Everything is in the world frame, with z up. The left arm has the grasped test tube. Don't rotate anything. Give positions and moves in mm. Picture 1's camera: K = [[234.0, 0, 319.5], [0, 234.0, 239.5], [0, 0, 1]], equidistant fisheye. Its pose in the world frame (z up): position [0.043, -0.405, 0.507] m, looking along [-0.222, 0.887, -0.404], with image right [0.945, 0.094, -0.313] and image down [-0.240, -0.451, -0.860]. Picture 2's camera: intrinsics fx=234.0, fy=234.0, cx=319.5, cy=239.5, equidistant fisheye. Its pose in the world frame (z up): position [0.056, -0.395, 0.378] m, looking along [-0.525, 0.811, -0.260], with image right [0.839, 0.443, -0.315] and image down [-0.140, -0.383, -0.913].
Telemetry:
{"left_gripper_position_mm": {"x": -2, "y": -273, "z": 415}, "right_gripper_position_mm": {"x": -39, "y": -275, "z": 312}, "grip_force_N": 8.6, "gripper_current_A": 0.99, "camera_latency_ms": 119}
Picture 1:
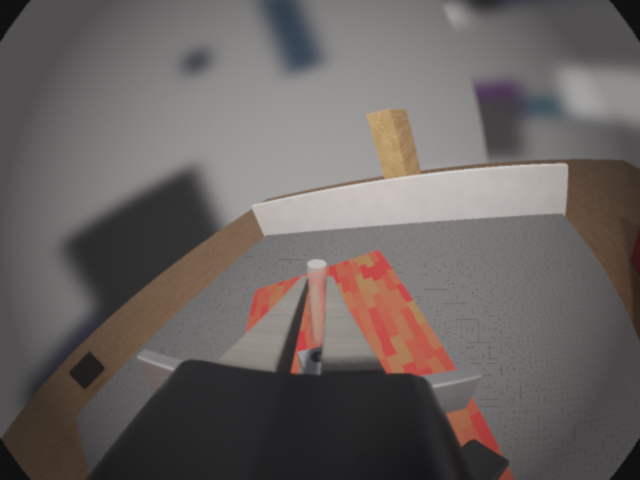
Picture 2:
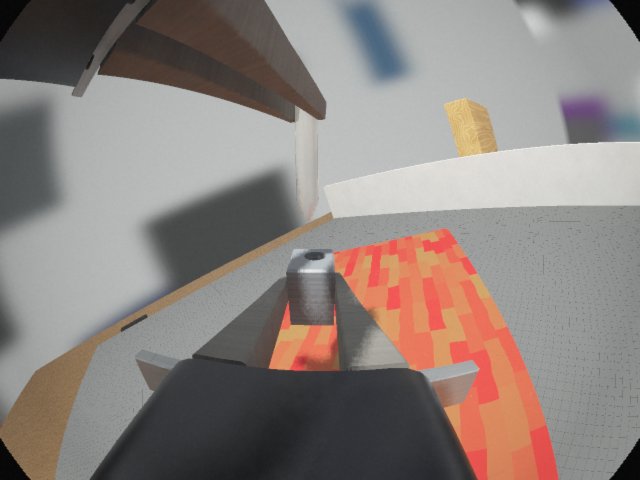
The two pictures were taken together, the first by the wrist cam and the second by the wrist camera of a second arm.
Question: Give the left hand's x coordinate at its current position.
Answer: -2 mm
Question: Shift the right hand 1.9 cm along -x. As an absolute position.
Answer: {"x": -58, "y": -275, "z": 312}
